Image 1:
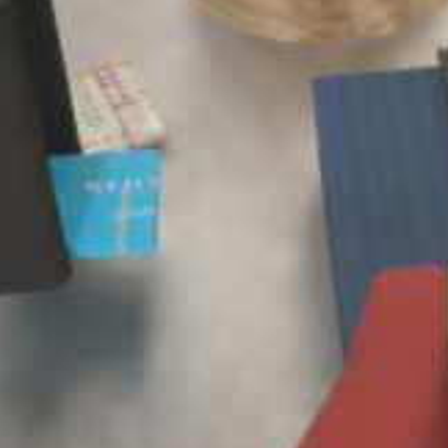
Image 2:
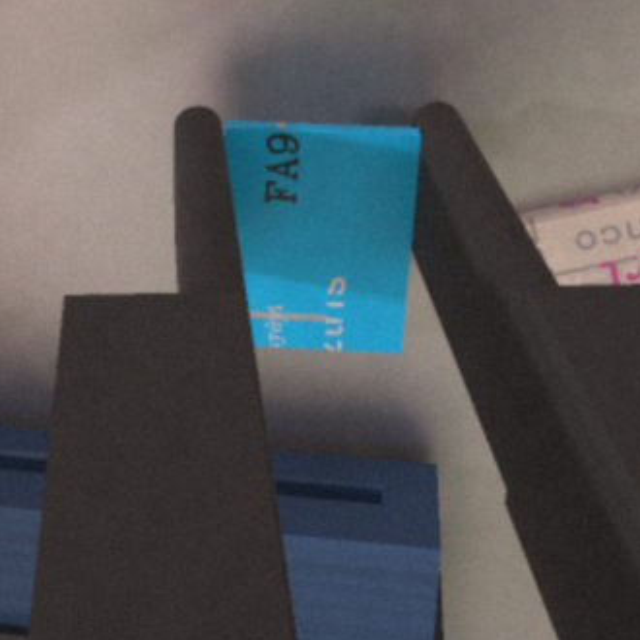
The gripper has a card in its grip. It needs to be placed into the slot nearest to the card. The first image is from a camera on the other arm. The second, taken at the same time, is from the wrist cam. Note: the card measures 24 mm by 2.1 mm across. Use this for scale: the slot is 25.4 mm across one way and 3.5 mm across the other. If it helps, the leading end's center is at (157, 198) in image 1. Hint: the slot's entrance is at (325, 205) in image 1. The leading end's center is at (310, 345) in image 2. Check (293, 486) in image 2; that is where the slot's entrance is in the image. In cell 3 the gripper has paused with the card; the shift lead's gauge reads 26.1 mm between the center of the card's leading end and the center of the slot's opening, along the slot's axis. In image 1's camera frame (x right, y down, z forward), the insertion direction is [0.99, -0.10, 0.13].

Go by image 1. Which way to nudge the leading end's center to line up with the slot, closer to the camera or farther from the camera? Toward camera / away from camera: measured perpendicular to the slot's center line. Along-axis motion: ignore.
Farther

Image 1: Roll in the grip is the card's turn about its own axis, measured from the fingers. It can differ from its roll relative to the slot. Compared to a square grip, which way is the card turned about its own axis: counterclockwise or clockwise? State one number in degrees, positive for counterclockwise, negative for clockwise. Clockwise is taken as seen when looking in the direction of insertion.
-7

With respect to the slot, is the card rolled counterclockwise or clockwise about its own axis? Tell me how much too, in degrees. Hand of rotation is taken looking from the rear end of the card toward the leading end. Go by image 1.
Counterclockwise, 4°

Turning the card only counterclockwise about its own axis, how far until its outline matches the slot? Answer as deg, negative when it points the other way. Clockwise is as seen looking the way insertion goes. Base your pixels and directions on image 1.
-4
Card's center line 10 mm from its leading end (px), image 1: (93, 203)
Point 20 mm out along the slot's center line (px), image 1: (200, 218)
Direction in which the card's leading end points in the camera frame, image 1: [0.99, -0.08, 0.13]
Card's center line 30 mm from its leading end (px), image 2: (321, 141)
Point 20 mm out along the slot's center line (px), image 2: (296, 368)
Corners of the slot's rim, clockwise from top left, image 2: (207, 470), (382, 486), (382, 502), (204, 485)
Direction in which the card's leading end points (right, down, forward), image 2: [0.00, 0.91, 0.41]
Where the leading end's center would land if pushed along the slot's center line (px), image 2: (304, 503)
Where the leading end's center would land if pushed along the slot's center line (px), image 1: (323, 181)

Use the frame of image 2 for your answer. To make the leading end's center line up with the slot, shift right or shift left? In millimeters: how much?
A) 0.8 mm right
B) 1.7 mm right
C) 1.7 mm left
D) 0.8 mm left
C

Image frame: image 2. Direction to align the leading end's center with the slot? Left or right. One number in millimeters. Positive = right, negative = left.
-1.7
